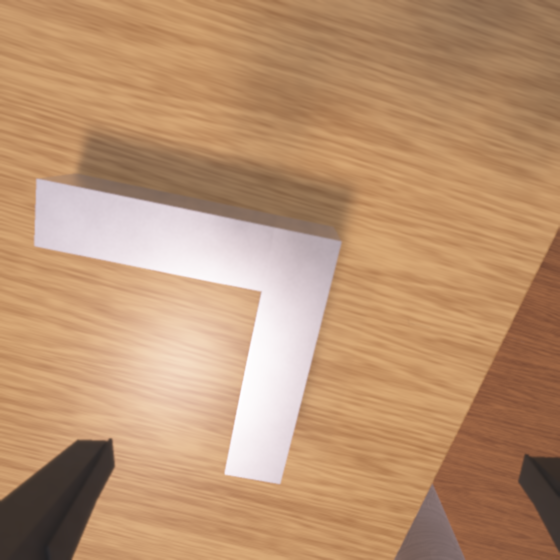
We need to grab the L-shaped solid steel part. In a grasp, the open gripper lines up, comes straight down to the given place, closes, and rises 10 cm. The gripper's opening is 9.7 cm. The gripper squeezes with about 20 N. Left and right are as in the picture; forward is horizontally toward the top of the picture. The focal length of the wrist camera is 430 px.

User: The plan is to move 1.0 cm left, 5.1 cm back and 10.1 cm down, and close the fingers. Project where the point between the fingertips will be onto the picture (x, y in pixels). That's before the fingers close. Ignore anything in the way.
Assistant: (281, 403)

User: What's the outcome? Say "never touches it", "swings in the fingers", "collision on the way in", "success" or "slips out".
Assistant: swings in the fingers
